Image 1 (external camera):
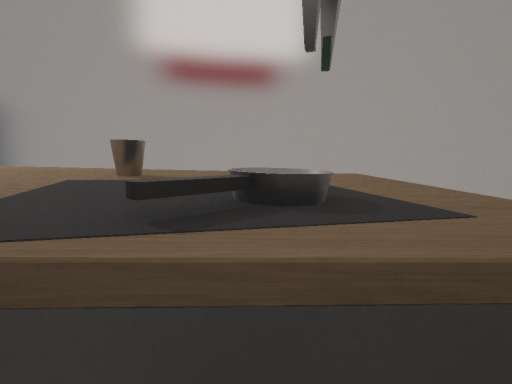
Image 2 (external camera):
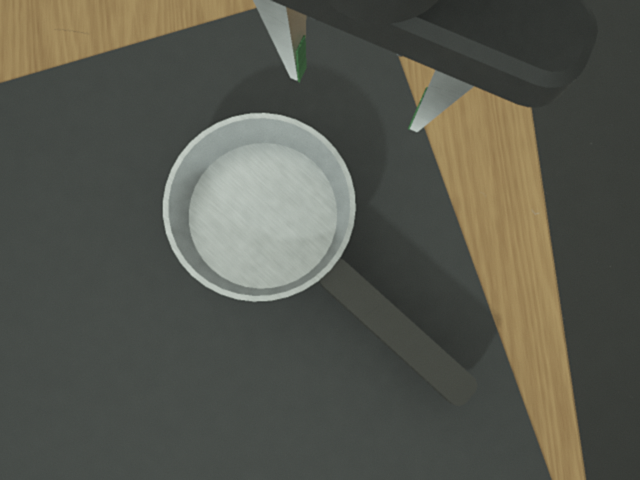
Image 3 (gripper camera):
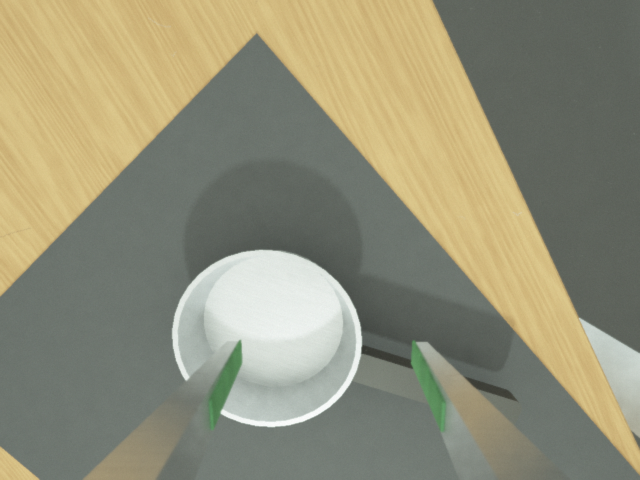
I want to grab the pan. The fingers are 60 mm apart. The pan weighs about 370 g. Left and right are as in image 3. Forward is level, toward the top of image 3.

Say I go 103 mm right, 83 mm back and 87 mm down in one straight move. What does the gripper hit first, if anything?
Nothing
